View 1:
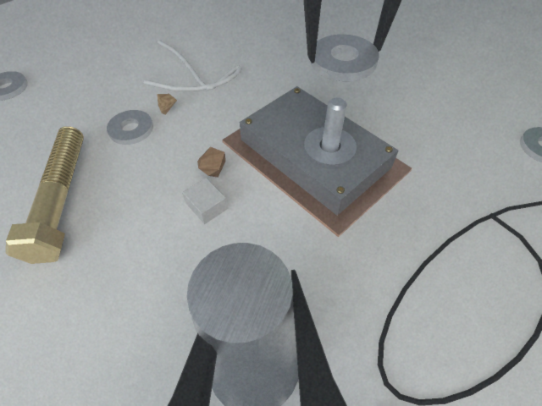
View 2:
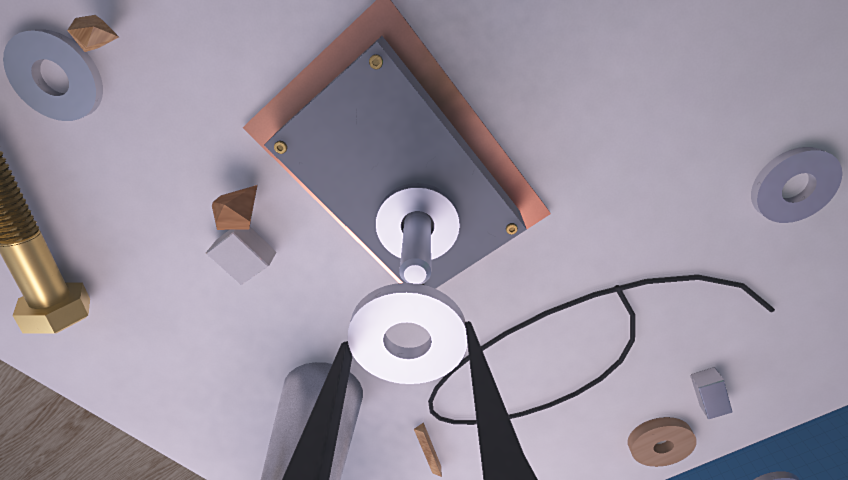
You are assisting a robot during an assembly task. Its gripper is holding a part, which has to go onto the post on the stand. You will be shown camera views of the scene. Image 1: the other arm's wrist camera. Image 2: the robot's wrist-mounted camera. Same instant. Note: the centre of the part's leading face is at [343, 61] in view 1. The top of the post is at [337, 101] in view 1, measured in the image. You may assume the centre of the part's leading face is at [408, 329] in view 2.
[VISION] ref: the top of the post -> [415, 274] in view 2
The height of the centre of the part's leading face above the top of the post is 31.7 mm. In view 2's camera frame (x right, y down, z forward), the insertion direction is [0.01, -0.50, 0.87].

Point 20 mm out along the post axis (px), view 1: [342, 76]
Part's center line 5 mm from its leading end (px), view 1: [344, 53]
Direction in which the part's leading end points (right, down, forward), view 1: [0.02, 0.58, 0.81]
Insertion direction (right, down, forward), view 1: [0.01, 0.58, 0.81]
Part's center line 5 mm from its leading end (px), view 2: [407, 339]
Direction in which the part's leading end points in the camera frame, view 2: [0.03, -0.50, 0.87]
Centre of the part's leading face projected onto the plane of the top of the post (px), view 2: [411, 277]
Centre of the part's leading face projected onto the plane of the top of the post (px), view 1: [336, 103]
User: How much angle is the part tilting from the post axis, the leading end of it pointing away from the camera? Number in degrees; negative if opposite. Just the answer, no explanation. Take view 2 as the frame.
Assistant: -0.1
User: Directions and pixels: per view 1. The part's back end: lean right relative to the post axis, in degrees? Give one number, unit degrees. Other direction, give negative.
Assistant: -0.7
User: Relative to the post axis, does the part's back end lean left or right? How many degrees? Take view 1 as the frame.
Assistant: 0.7° left
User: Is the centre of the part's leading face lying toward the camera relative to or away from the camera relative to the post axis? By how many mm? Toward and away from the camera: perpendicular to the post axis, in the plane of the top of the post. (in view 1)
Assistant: 2 mm toward
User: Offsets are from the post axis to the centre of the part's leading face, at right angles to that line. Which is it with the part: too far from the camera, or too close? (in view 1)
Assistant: Too close to the camera, 2 mm.
